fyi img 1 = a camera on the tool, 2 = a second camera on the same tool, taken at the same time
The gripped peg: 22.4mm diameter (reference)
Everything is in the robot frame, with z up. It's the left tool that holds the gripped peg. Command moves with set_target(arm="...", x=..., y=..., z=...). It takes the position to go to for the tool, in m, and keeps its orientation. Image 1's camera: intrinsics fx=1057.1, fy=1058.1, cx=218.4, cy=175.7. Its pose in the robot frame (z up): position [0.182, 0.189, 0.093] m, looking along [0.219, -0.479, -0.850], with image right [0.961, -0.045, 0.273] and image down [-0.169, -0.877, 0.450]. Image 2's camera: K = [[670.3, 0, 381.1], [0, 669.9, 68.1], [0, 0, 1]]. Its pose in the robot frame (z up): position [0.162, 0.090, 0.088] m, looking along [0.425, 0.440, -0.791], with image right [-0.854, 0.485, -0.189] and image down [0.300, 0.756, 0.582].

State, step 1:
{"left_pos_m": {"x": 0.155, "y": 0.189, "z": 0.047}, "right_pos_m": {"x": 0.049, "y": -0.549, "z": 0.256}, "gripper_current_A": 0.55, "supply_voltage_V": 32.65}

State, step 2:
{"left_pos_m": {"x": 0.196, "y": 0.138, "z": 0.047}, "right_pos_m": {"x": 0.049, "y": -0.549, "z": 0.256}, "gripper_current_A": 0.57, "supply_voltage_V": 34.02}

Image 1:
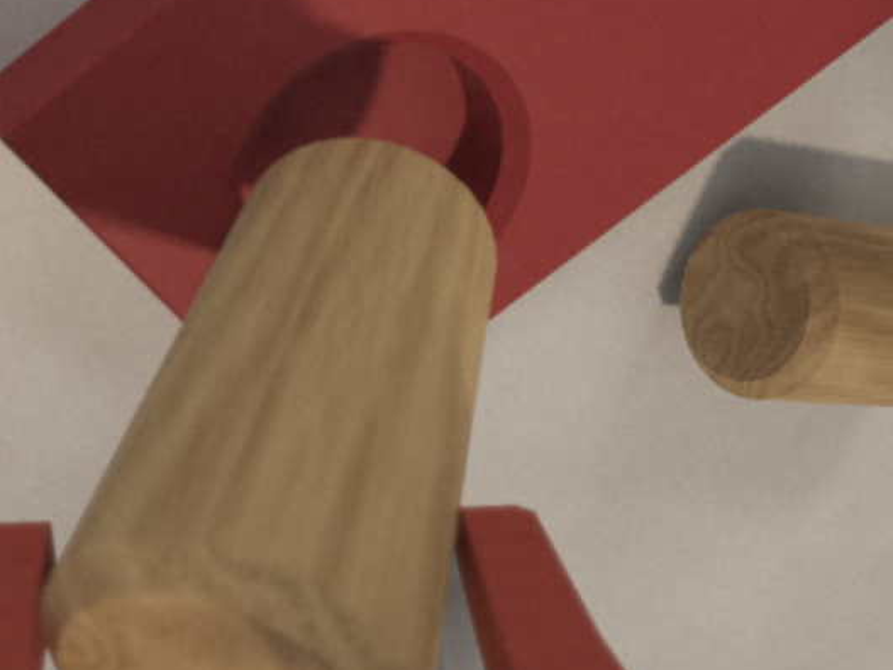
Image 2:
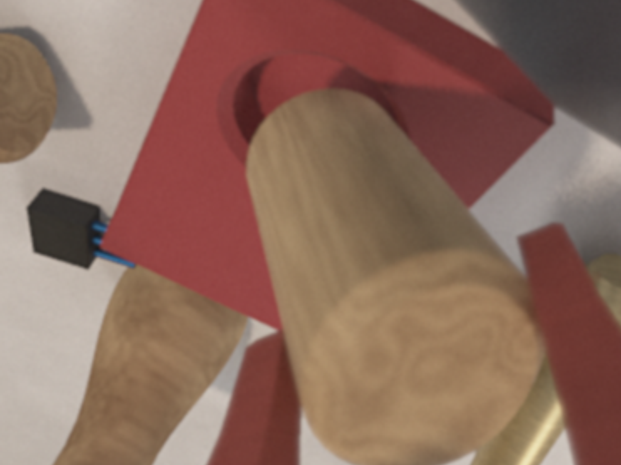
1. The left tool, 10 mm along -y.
set_target(arm="left", x=0.196, y=0.128, z=0.047)
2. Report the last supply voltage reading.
34.02 V
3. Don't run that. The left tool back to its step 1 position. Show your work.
Now at {"x": 0.196, "y": 0.138, "z": 0.047}
Move by {"x": -0.041, "y": 0.051, "z": 0.000}
x: 0.196 - 0.041 = 0.155
y: 0.138 + 0.051 = 0.189
z: 0.047 + 0.000 = 0.047
Answer: set_target(arm="left", x=0.155, y=0.189, z=0.047)
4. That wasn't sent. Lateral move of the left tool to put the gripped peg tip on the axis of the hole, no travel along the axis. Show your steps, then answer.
Now at {"x": 0.196, "y": 0.138, "z": 0.047}
Move by {"x": 0.005, "y": 0.000, "z": 0.000}
x: 0.196 + 0.005 = 0.201
y: 0.138 + 0.000 = 0.138
z: 0.047 + 0.000 = 0.047
Answer: set_target(arm="left", x=0.201, y=0.138, z=0.047)
